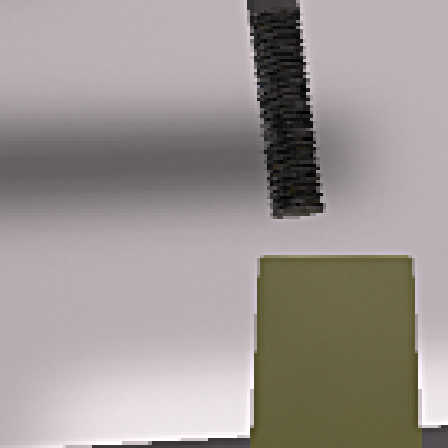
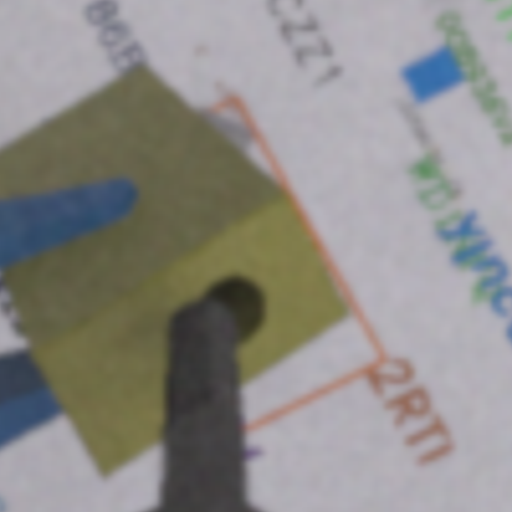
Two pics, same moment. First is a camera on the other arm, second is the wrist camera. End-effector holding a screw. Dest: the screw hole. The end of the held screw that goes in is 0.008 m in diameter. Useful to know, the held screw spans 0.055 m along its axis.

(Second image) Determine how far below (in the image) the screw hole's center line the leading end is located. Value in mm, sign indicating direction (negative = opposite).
-2.5

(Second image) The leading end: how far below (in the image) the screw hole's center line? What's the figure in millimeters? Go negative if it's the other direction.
-2.5

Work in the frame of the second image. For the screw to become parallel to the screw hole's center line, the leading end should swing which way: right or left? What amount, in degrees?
15° left

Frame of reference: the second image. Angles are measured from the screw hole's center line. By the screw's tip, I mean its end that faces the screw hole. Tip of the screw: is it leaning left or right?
Right.
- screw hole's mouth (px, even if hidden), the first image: (335, 301)
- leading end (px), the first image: (297, 214)
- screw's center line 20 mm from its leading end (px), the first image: (281, 77)
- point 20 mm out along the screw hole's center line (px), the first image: (335, 166)
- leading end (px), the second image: (201, 331)
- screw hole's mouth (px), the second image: (231, 311)
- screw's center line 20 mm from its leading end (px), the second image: (203, 408)
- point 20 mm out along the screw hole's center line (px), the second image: (284, 378)
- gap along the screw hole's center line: 11.0 mm
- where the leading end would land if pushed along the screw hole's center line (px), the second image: (177, 297)
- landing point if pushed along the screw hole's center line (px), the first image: (296, 292)

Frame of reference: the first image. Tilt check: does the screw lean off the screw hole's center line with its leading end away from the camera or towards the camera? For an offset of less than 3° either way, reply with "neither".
away
